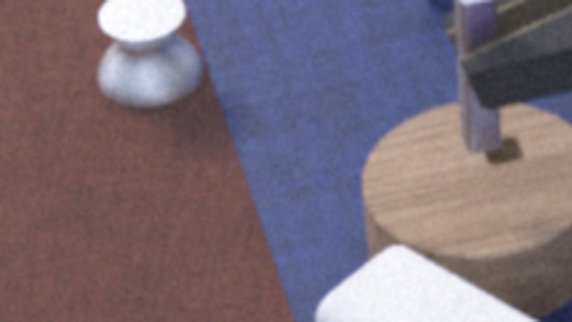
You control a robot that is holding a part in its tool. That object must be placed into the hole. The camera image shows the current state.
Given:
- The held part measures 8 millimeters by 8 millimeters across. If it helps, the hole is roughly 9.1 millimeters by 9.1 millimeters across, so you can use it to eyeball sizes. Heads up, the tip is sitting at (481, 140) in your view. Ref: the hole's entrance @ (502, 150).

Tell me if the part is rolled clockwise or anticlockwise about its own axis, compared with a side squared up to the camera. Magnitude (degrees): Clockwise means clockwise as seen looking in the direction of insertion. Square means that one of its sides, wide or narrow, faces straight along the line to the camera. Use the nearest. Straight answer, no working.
anticlockwise, 15°

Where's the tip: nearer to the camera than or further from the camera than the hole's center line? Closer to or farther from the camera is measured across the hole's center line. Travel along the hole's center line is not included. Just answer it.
nearer

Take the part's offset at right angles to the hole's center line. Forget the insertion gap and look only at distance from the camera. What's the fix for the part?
Move it away from the camera.

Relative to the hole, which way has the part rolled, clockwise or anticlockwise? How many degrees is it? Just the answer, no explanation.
0°
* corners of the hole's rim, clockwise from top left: (479, 143), (515, 134), (526, 158), (490, 166)
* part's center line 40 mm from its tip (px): (475, 7)
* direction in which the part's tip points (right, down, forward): [-0.04, 0.76, 0.64]
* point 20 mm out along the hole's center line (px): (499, 85)
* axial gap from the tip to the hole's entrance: 14.6 mm
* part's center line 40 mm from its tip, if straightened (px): (473, 3)
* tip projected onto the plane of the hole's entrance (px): (483, 187)
